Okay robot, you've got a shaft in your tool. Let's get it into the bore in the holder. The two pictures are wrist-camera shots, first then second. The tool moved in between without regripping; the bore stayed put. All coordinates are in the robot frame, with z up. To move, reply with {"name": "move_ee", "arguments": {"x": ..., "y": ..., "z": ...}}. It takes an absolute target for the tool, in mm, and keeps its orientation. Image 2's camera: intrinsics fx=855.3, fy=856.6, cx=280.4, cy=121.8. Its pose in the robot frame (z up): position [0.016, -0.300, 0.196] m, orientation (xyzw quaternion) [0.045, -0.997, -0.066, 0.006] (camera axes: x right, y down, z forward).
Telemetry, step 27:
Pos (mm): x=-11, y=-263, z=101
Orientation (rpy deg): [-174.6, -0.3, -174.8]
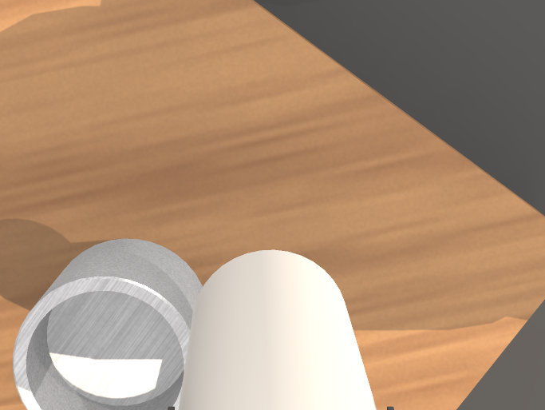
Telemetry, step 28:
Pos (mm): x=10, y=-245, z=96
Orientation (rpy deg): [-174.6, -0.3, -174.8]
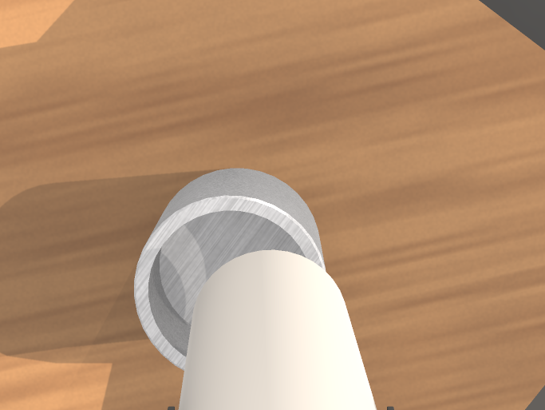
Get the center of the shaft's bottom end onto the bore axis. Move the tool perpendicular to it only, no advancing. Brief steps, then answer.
Now at x=10, y=-245, z=96
Move by x=7, y=-3, z=0
x: 10 + 7 = 17
y: -245 - 3 = -248
z: 96 + 0 = 96
Answer: {"name": "move_ee", "arguments": {"x": 17, "y": -248, "z": 96}}

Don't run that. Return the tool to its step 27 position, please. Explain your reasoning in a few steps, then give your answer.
Now at x=10, y=-245, z=96
Move by x=-21, y=-18, z=5
x: 10 - 21 = -11
y: -245 - 18 = -263
z: 96 + 5 = 101
Answer: {"name": "move_ee", "arguments": {"x": -11, "y": -263, "z": 101}}
